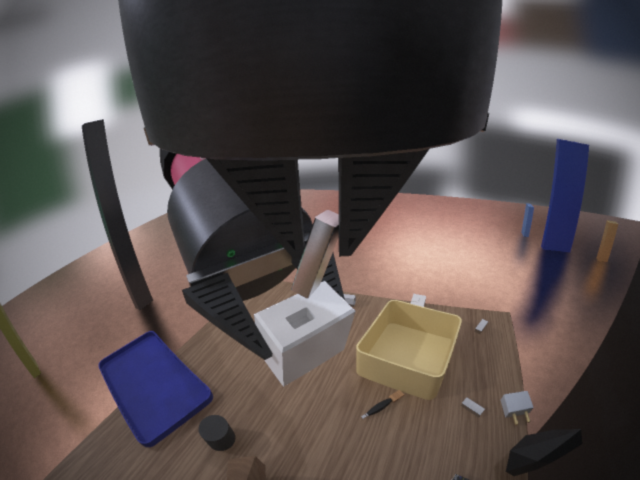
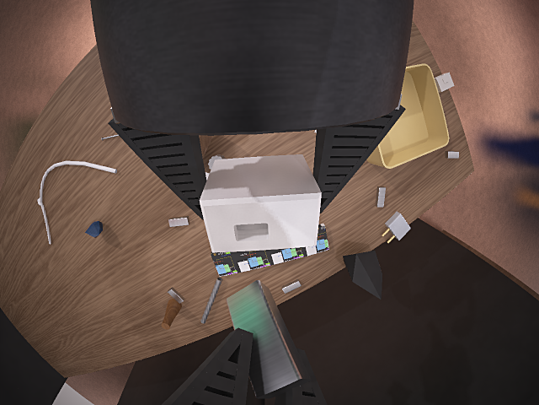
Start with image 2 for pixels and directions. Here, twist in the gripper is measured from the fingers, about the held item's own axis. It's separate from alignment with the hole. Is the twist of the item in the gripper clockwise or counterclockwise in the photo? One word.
clockwise

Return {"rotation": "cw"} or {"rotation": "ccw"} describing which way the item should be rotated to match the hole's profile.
{"rotation": "cw"}

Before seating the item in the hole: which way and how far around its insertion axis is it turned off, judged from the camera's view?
counterclockwise 27°

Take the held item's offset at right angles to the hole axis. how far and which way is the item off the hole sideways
1 mm left

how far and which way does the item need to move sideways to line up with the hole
1 mm right

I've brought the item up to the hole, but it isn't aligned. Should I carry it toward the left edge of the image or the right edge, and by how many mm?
The right edge, 1 mm

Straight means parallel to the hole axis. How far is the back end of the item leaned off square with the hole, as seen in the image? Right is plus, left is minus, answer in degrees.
16°

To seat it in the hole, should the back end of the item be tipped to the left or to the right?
left

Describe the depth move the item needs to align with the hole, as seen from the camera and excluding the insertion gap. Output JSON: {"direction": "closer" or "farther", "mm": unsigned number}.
{"direction": "closer", "mm": 4}

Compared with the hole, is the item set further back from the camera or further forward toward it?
Further back
